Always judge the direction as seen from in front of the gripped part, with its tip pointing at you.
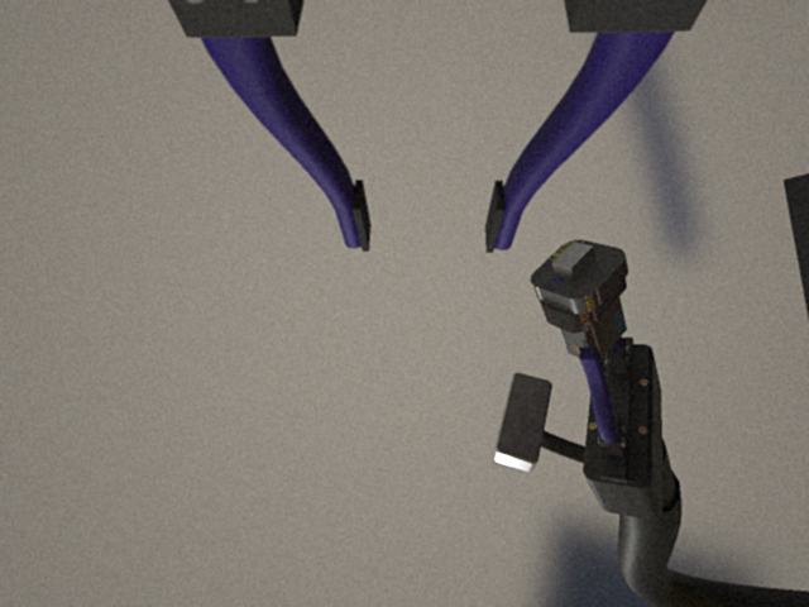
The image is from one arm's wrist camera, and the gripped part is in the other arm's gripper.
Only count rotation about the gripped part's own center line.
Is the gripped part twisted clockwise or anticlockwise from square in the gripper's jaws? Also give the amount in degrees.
30° clockwise

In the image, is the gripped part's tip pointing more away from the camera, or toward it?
toward
